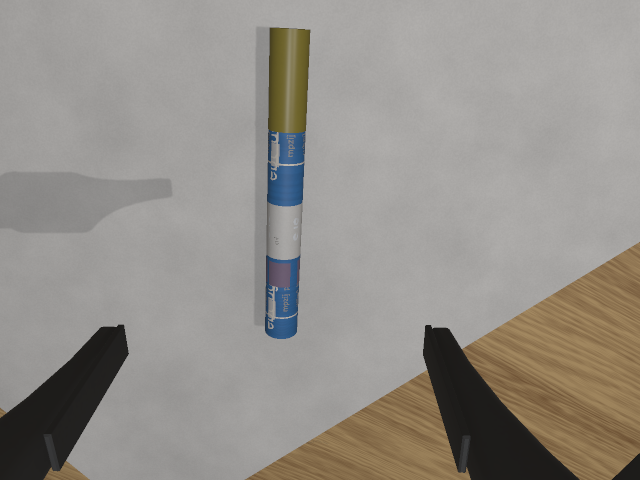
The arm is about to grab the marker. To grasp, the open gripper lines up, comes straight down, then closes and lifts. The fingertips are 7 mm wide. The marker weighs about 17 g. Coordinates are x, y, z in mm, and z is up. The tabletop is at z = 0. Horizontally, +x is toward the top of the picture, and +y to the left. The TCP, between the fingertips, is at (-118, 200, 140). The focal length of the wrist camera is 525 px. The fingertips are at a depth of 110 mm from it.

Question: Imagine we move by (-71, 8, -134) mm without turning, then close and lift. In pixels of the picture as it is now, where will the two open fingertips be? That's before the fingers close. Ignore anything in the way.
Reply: (224, 310) and (349, 310)

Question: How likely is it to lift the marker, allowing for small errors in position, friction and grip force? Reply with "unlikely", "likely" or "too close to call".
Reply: likely
